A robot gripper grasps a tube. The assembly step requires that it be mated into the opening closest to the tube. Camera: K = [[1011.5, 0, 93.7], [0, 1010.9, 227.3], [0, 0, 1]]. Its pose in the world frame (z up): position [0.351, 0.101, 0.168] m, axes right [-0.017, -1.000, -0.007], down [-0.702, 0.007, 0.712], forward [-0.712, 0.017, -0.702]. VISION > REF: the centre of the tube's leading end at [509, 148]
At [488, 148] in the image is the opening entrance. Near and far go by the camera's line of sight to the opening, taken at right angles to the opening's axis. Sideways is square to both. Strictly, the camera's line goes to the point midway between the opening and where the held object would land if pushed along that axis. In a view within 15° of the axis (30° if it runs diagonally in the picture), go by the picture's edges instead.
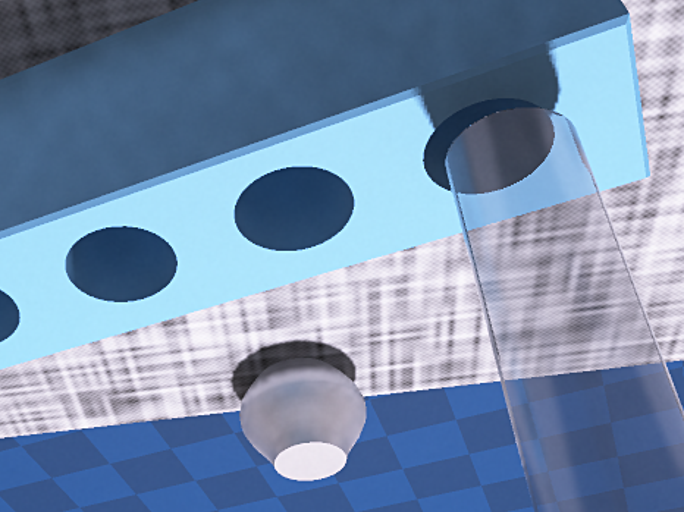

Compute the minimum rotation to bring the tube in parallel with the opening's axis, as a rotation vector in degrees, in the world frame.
[2, 5, 0]
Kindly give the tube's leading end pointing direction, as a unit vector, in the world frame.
[0.09, -0.03, -1.00]
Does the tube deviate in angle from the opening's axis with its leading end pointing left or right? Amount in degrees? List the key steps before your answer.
Leading end at [509, 148]
50 mm back along its center line: [606, 455]
If it were straight, that would be at [633, 436]
The difference has a component of 32.1 px left
At about 9.4 px/mm, that's 32.1 / 9.4 = 3.4 mm
Its tail end leans asin(3.4 / 50) = 4° that way, so its leading end points right
=> Right, 4°
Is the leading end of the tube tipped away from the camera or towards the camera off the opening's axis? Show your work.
If it were straight, the tube would be seen about 45° from end-on
It's seen about 49° from end-on
Its tail end leans 49 - 45 = 4° away from the camera, so its leading end points towards the camera
=> Towards
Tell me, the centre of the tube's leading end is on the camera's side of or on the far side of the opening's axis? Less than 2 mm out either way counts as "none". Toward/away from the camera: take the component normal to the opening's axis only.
Camera's side
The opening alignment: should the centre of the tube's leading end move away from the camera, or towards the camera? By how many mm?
Away, 5.4 mm
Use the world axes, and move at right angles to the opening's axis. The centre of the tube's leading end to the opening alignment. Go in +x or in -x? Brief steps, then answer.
Move right ≈ -2.8 mm, along [0.50, -0.87, 0.00]
Move away from the camera ≈ 5.4 mm, along [-0.87, -0.50, 0.00]
x: -2.8 × 0.5 + 5.4 × -0.87 = -6.1 mm
=> -x
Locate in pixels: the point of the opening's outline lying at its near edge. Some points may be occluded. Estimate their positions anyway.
[469, 105]
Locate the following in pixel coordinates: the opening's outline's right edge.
[552, 123]
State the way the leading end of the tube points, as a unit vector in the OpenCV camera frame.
[0.03, -0.77, 0.64]
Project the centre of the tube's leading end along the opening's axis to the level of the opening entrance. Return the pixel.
[496, 118]
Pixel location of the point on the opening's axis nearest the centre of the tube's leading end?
[500, 178]
